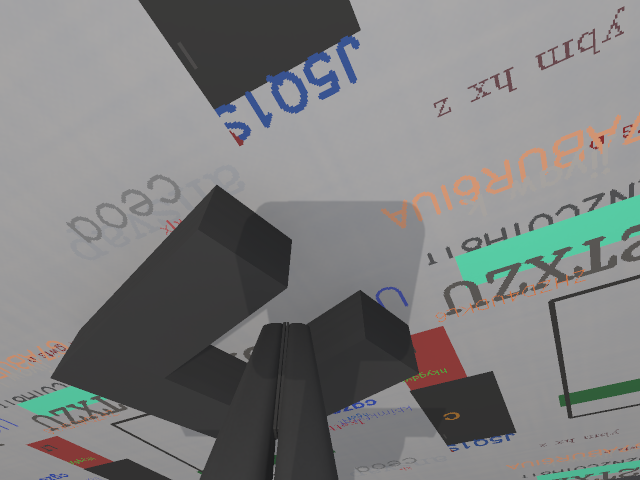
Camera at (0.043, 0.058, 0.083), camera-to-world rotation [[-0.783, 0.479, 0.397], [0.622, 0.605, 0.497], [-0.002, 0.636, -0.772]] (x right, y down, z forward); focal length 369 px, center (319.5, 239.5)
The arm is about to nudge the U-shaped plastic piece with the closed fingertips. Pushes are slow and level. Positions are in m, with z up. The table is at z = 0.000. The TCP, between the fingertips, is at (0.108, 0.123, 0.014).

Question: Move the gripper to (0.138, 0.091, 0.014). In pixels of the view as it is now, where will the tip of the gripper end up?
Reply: (137, 314)

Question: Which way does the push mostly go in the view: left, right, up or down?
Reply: left

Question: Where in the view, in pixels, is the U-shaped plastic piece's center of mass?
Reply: (230, 355)

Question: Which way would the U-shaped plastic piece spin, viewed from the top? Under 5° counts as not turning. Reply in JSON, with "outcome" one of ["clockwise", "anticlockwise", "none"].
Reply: {"outcome": "anticlockwise"}
